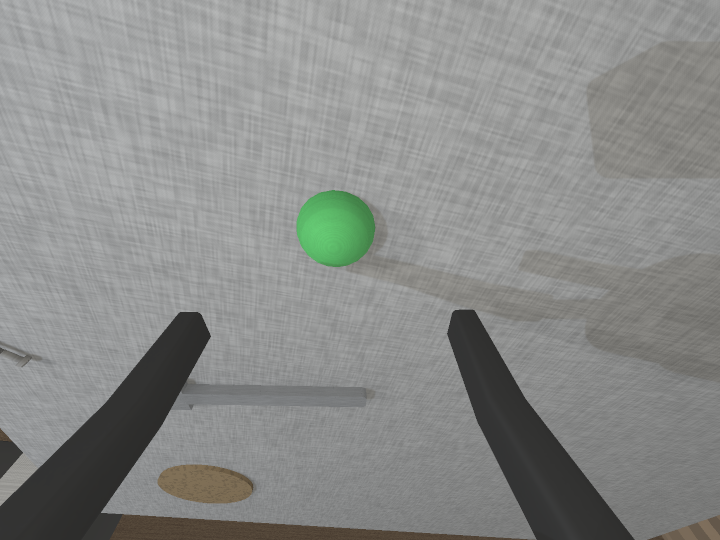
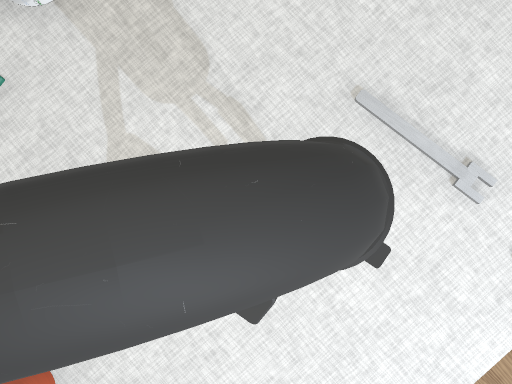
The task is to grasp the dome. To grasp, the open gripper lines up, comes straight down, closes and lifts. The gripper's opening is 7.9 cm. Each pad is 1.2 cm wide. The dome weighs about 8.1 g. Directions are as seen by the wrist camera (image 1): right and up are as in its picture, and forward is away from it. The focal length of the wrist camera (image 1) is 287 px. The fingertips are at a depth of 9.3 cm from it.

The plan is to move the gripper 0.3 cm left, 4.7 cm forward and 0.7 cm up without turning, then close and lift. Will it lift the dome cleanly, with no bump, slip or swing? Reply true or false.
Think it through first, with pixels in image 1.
Open fingertips: (252, 293) and (414, 291)
Their height above the table: 1.5 cm
Way in: clear.
Between the pads: nothing. They close 1.1 cm to the side of it.
Answer: false

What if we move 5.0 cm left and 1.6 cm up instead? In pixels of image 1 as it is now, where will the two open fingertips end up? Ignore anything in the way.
(53, 275) and (297, 273)

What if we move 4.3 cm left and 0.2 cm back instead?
(67, 326) and (316, 324)

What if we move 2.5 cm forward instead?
(239, 313) and (430, 312)
